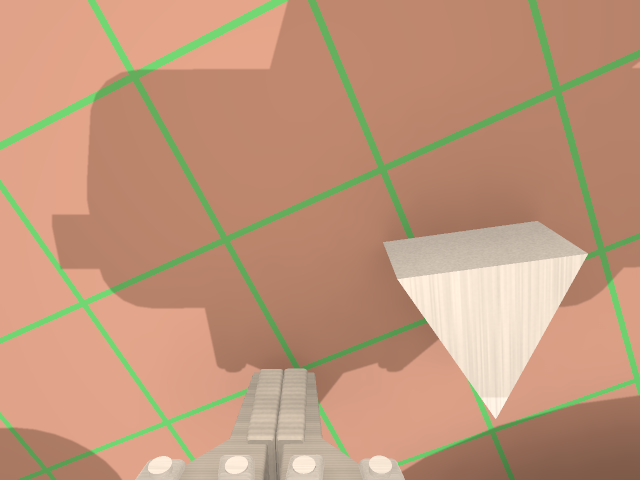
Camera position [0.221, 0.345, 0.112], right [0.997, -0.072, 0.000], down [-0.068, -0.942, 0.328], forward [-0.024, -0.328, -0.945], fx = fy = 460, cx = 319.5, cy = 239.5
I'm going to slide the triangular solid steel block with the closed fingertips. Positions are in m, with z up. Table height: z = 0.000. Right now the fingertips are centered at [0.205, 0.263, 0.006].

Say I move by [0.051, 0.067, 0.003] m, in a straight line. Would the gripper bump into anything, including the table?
Yes.
